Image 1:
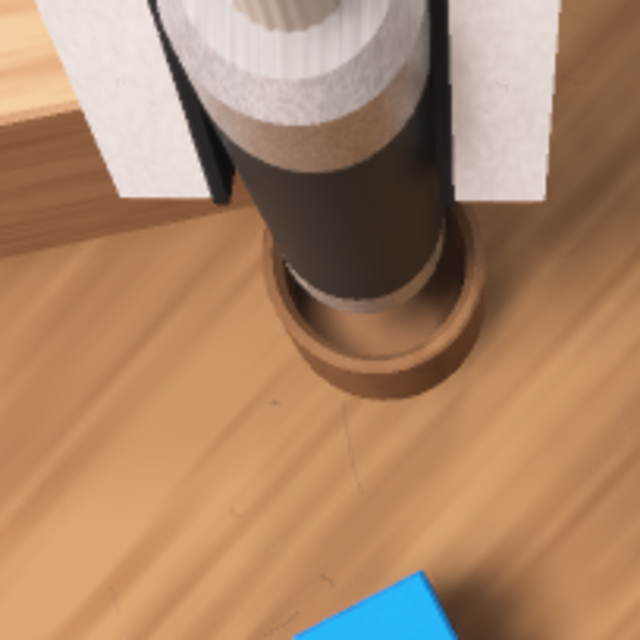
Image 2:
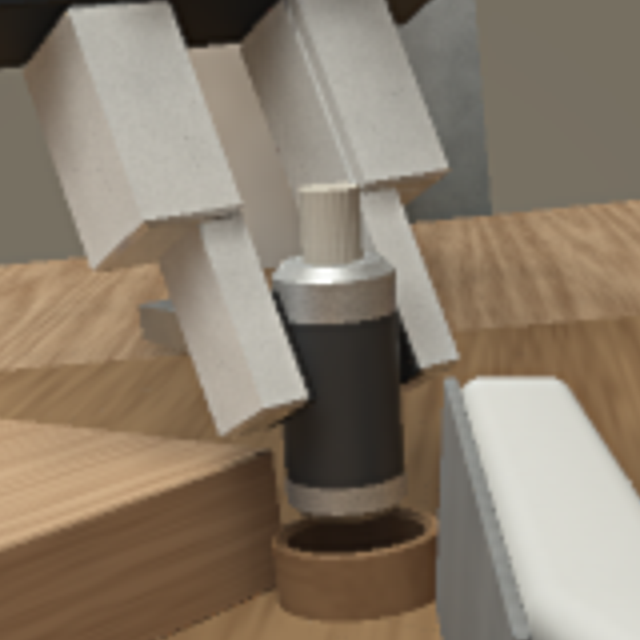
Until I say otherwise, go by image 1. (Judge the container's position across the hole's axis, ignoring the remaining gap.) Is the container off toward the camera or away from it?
away
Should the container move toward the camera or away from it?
toward
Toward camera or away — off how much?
0.9 mm away from the camera.
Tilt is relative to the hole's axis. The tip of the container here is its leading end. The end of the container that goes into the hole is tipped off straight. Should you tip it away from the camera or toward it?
toward
